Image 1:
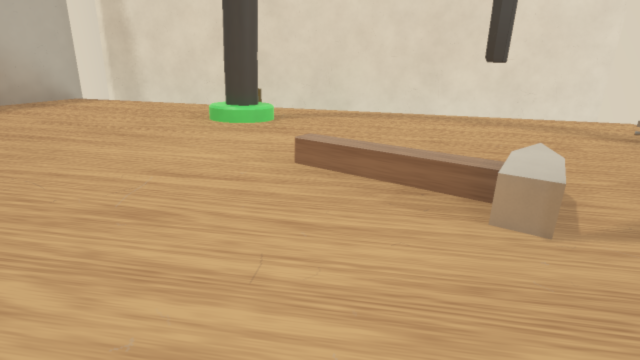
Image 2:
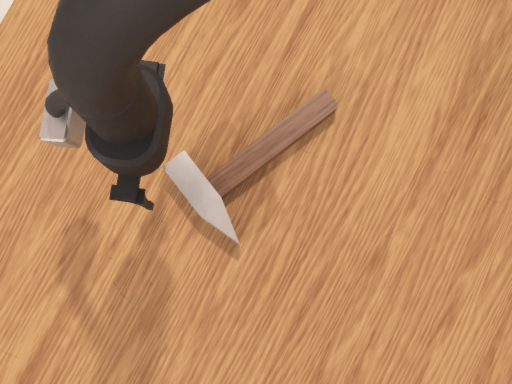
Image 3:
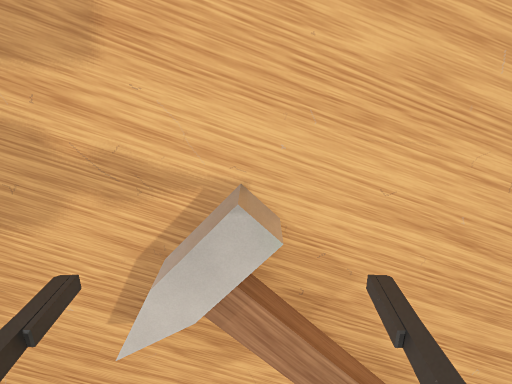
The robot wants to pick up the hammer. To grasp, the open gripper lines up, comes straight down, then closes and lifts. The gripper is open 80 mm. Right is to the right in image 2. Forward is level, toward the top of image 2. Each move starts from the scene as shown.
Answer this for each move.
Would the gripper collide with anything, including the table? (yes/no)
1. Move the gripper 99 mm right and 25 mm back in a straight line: no
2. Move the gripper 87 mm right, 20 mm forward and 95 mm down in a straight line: yes
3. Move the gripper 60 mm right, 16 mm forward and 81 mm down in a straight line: yes
